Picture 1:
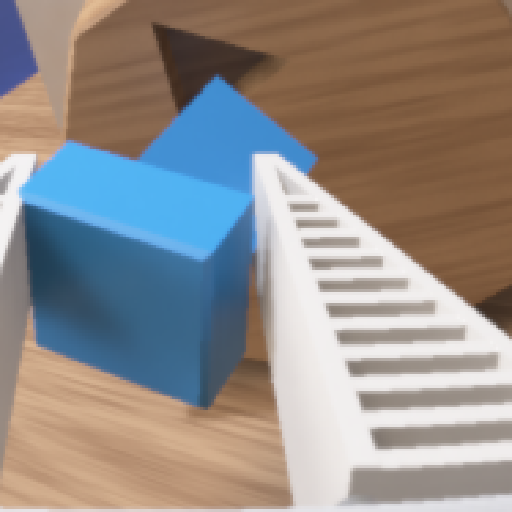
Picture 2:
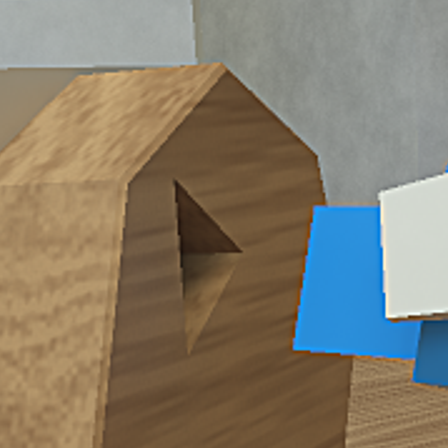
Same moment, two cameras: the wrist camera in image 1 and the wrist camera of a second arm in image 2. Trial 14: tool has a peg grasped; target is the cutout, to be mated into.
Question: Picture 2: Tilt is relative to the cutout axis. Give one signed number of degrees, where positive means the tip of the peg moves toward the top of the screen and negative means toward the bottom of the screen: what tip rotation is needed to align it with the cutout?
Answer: -2.3
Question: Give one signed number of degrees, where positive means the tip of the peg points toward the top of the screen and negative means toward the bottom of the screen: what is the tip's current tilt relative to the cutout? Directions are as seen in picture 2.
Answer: 2.3
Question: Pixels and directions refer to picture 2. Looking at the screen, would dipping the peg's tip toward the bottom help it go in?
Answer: Yes
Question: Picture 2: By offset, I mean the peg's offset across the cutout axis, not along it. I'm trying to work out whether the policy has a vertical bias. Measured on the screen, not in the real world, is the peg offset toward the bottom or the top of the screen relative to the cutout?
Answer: Bottom
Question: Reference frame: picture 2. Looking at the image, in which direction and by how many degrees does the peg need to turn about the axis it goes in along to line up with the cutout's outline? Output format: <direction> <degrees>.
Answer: counterclockwise 16.8
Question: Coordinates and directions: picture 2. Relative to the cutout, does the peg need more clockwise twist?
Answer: No.
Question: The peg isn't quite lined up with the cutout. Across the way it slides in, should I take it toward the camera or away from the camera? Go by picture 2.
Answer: toward
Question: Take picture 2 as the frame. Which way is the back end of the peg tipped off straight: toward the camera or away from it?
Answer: The back end is tipped toward the camera.
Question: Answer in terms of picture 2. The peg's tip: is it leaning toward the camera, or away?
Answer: away
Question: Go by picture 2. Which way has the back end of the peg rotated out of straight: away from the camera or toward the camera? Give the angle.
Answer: Toward the camera, 23.5°
